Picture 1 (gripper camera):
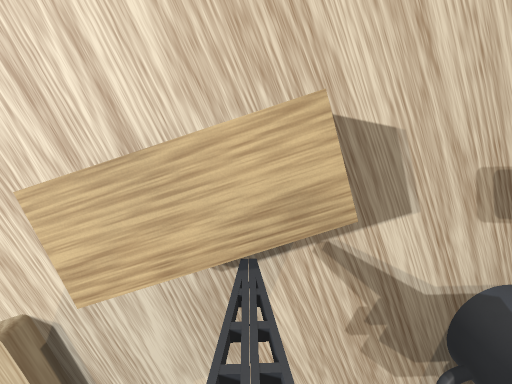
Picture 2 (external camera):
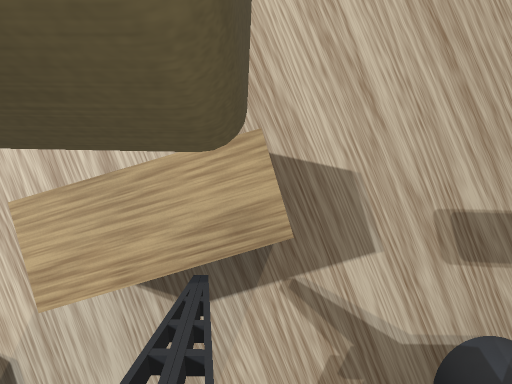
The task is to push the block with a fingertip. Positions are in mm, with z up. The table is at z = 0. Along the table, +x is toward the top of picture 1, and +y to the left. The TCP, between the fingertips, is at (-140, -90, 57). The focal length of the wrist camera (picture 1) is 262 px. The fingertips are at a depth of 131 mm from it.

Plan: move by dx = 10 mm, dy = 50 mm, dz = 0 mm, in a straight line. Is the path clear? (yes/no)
no

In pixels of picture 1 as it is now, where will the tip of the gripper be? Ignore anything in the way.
(145, 248)

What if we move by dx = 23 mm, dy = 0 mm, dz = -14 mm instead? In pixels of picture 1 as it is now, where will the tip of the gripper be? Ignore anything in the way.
(248, 212)

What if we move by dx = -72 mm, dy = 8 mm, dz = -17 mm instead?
(236, 357)
